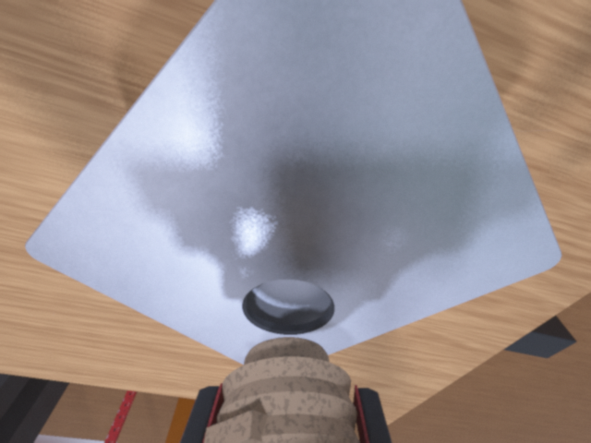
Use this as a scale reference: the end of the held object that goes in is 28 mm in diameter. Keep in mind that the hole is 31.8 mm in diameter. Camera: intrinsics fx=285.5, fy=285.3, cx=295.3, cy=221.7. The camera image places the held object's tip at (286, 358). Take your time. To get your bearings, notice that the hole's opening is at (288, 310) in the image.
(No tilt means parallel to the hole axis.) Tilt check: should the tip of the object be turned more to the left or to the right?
right
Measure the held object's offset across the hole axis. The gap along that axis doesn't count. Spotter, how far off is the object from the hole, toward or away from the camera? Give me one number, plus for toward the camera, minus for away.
-5.5 mm
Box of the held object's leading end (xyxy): [246, 337, 326, 376]
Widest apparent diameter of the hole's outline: 87 px
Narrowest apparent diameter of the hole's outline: 52 px
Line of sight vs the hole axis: 55°
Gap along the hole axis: 14.9 mm
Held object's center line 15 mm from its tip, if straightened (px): (284, 408)
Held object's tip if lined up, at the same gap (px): (286, 349)
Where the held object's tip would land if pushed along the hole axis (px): (288, 318)
